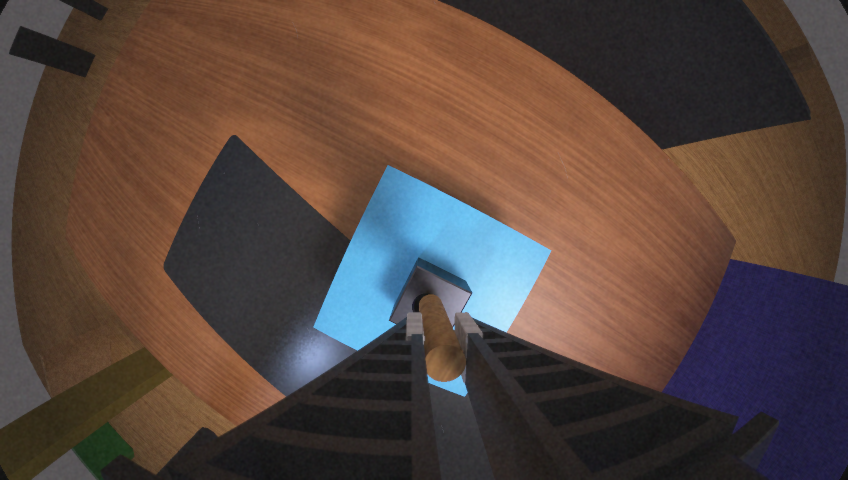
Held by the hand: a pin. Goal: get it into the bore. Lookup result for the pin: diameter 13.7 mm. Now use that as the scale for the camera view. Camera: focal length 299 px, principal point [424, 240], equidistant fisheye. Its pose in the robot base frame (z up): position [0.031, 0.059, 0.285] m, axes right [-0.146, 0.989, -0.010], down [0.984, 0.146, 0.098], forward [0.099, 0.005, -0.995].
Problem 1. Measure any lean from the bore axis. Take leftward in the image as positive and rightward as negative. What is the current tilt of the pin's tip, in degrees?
3°
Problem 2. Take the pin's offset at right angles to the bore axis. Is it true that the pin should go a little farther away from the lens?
Yes
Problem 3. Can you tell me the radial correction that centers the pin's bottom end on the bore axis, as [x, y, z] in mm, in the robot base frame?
[1.8, -2.2, 0.0]
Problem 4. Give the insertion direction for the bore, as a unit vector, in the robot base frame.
[0.00, 0.00, -1.00]
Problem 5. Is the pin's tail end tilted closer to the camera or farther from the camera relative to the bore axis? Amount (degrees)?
closer, 4°
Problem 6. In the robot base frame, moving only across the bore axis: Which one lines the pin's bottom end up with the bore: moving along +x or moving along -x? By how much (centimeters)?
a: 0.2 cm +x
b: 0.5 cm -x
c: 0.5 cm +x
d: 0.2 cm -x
a
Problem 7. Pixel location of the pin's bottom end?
[430, 305]
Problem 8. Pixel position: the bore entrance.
[426, 307]
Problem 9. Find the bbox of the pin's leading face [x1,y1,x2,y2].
[418, 294, 442, 317]
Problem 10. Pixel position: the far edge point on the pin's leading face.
[430, 317]
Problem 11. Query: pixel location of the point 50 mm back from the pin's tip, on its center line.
[437, 334]
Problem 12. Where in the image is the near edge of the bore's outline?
[426, 295]
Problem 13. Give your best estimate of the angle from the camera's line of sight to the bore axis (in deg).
19°
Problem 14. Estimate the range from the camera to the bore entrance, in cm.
17.6 cm
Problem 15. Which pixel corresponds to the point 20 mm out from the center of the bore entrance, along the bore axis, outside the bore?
[426, 319]
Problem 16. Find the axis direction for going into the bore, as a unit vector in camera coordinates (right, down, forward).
[0.01, -0.10, 1.00]
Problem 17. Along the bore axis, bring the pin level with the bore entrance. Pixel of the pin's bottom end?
[430, 304]
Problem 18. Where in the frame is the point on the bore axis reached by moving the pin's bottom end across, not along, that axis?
[426, 308]
